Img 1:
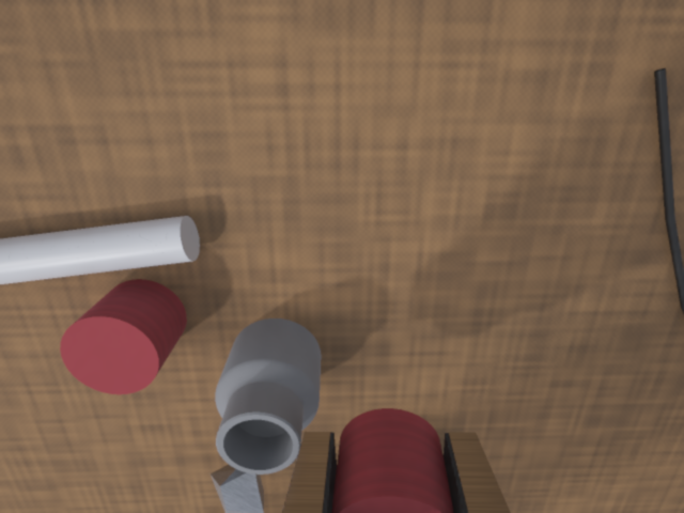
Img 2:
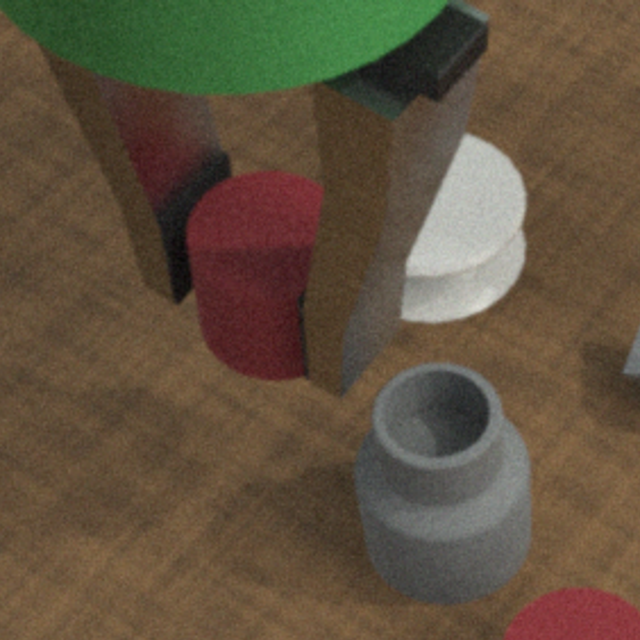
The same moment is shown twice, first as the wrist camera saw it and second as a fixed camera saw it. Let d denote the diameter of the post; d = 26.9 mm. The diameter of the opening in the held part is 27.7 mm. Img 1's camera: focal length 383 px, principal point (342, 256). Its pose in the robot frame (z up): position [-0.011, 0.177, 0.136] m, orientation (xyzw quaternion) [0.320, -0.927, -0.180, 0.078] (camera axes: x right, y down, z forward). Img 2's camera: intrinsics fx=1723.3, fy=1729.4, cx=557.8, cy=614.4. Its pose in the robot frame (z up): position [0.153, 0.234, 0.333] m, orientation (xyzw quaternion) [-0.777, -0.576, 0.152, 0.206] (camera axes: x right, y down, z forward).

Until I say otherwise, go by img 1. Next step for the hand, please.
Tilt the held part's rear end 6° right, pivoting on its leading end. Shift the held part 41.6 mm left and 1.9 mm farther from the camera. Then slide it straight on.
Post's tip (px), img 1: (258, 445)
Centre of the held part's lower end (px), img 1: (389, 446)
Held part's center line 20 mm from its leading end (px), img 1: (391, 509)
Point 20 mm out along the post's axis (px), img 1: (245, 508)
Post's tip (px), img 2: (436, 413)
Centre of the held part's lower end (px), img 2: (276, 318)
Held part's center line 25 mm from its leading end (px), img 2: (269, 243)
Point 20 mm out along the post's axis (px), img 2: (430, 352)
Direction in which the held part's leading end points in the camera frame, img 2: [-0.10, 0.44, 0.89]
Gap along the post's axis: 1.9 mm
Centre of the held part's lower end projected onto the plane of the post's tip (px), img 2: (277, 324)
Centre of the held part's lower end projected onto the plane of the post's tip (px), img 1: (388, 441)
